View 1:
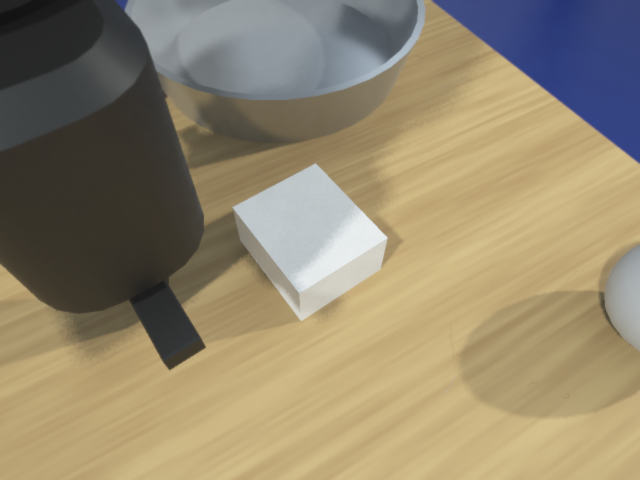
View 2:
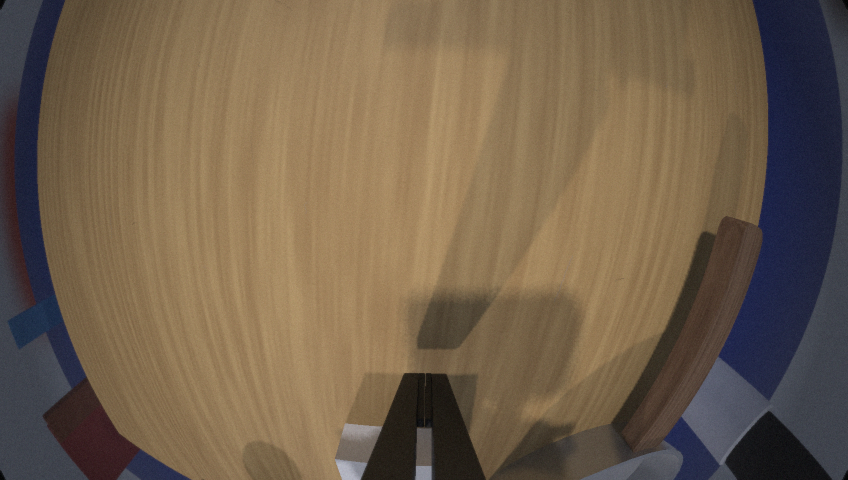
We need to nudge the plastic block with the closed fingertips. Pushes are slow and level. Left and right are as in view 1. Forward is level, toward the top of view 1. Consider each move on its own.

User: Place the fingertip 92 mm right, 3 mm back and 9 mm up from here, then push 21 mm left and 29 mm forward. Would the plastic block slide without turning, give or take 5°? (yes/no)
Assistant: no

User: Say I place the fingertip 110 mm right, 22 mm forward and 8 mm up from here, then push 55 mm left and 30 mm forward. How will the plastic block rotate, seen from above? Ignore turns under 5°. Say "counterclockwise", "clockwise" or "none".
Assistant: counterclockwise

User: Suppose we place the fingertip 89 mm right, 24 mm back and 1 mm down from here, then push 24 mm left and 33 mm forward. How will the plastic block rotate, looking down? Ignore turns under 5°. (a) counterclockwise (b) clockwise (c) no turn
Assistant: c

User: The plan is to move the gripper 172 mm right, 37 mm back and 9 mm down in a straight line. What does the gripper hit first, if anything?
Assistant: The plastic block

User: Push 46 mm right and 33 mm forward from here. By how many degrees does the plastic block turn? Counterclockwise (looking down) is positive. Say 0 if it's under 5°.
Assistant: -22

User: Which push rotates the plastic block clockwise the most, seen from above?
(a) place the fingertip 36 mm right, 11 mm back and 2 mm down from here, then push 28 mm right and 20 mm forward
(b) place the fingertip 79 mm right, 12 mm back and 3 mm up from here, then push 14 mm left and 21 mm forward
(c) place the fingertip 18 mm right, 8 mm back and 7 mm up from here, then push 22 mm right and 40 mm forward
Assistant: (c)

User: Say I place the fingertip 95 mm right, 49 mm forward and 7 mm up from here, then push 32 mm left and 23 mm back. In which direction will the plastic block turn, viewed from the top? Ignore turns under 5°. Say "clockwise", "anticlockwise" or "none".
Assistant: none

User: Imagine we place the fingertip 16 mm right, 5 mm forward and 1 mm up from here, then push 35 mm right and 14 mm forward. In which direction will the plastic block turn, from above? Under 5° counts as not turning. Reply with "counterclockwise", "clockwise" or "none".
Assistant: none

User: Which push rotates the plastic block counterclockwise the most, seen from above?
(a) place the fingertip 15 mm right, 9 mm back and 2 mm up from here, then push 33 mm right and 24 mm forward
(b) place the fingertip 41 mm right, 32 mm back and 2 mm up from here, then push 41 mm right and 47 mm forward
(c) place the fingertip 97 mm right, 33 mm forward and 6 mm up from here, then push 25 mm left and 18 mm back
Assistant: (b)
